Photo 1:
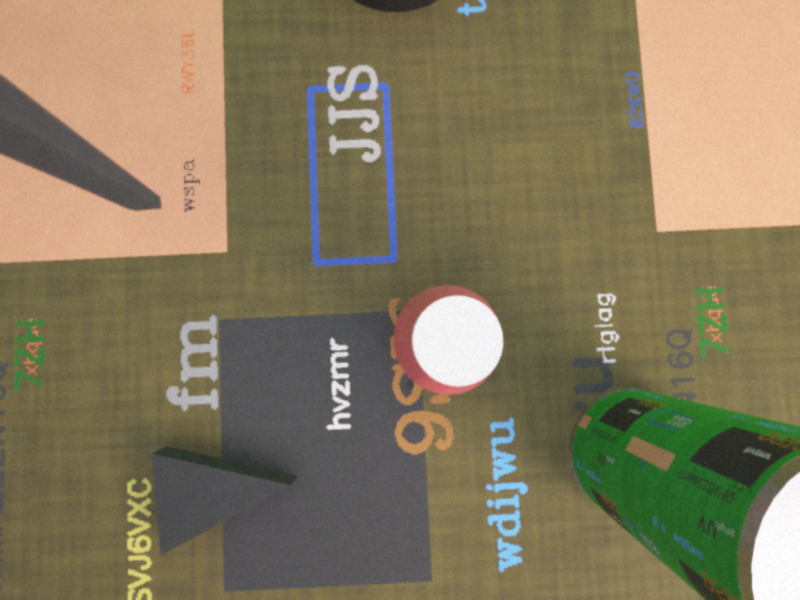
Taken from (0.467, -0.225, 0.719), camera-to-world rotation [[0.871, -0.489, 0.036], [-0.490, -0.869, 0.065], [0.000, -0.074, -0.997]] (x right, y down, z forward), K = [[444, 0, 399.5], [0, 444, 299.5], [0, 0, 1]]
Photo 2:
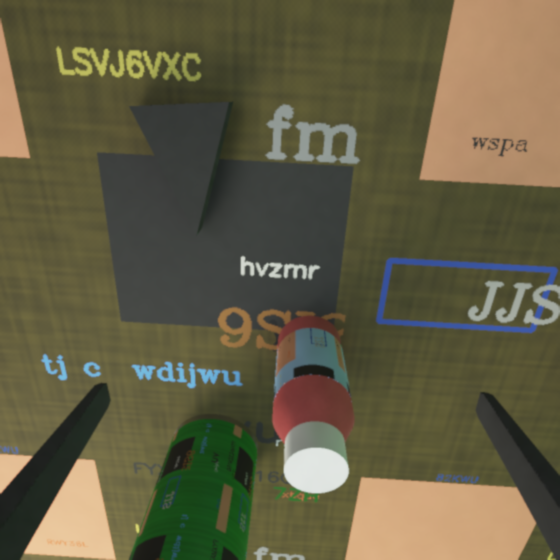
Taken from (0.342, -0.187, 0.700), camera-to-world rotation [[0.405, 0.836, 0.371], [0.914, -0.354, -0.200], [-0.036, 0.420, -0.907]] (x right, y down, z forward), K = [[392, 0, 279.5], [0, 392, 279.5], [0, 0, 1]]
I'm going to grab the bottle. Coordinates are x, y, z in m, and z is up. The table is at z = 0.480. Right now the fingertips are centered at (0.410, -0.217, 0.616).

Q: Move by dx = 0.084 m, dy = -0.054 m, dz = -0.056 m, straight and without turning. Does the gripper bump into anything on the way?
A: No
